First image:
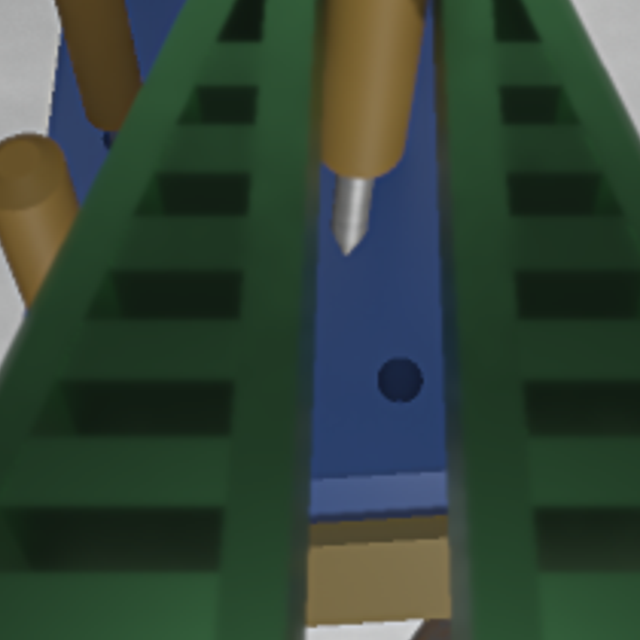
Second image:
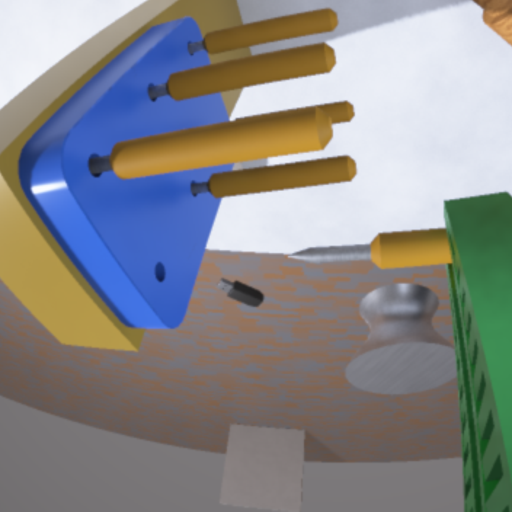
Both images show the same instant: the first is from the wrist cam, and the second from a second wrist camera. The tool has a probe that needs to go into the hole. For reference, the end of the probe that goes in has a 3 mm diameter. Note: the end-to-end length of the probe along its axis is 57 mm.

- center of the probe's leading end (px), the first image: (345, 252)
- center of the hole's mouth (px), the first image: (400, 380)
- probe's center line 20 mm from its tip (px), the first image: (361, 122)
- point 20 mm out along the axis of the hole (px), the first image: (402, 290)
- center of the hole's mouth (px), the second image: (160, 272)
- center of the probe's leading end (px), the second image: (288, 255)
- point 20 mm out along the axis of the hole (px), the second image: (238, 267)
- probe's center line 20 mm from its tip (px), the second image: (391, 249)
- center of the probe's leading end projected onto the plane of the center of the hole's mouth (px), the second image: (146, 265)
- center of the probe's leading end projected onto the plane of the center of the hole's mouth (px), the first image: (351, 408)
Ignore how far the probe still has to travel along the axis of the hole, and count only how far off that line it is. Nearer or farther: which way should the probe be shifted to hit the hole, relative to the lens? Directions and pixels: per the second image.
Farther
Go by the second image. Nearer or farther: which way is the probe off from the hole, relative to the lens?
Nearer
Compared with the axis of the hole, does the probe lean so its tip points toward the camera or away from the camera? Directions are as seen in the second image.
toward
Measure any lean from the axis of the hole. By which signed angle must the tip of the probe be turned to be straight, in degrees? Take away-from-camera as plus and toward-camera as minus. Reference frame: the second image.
+3.2°
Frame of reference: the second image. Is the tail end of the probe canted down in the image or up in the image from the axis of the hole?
down
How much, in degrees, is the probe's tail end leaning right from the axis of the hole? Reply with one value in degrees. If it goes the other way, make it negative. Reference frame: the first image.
4.3
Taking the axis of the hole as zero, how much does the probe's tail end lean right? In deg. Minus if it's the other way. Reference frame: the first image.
4.3
